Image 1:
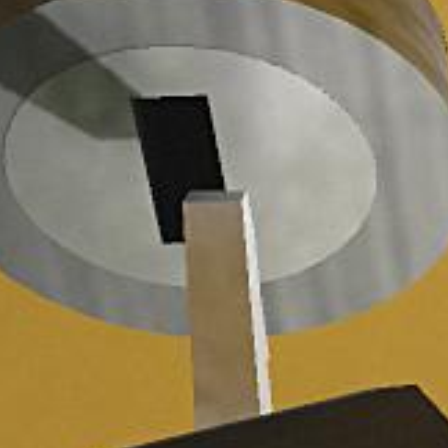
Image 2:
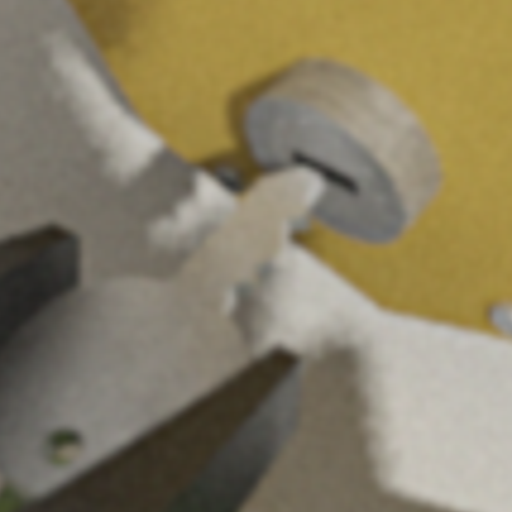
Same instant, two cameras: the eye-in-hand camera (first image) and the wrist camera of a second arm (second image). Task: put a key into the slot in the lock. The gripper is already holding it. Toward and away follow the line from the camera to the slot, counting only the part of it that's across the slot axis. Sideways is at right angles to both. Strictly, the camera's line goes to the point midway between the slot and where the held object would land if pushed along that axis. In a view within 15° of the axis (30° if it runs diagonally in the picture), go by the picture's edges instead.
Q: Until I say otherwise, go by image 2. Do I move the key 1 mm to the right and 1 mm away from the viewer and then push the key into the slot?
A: Yes. It's already straight, so go ahead.
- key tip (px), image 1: (221, 211)
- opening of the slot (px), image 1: (184, 170)
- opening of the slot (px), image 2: (325, 172)
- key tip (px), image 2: (312, 178)
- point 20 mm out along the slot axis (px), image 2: (201, 312)
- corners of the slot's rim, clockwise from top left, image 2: (290, 147), (356, 179), (359, 196), (294, 165)
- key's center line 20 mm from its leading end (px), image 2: (187, 319)
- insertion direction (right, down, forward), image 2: [0.58, -0.67, 0.47]
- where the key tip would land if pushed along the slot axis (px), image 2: (324, 164)
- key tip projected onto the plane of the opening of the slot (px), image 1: (218, 172)
